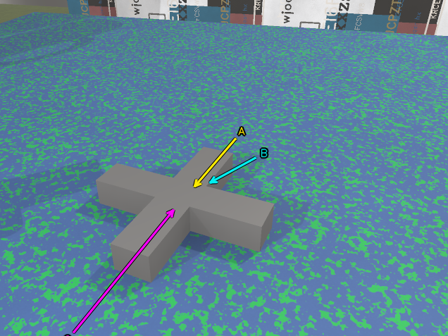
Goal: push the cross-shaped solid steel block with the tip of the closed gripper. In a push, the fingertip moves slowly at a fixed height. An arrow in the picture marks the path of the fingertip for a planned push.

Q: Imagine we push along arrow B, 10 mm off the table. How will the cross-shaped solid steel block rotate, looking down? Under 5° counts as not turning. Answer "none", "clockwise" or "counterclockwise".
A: counterclockwise
